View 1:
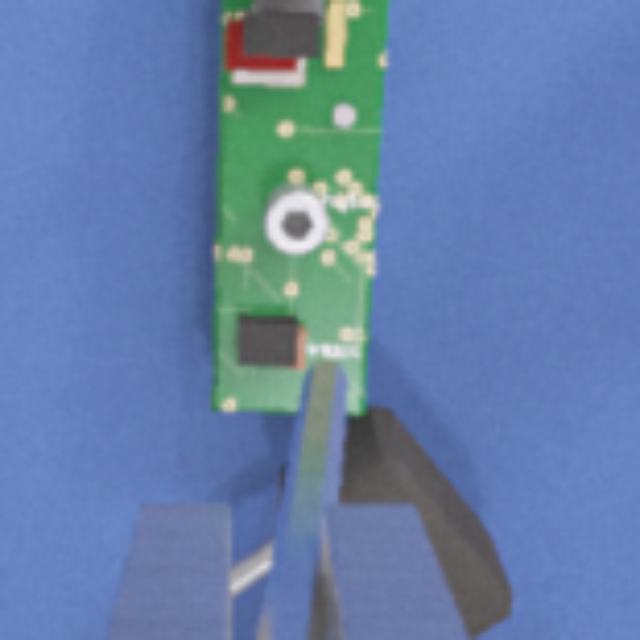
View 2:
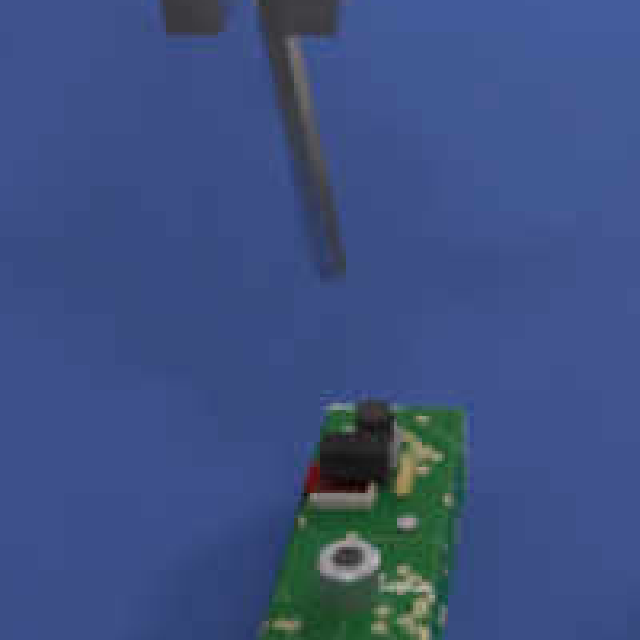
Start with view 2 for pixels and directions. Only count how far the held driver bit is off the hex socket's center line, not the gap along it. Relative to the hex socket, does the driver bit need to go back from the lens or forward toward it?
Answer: Back from the lens, 1 mm.
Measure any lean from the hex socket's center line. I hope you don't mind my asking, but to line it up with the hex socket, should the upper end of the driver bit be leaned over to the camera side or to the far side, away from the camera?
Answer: Camera side
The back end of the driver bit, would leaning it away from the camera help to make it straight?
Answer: No
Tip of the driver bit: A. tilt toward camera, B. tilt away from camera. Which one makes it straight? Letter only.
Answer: B
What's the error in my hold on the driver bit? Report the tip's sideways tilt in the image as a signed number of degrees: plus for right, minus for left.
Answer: 7°
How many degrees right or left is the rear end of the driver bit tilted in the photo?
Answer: 7° left.
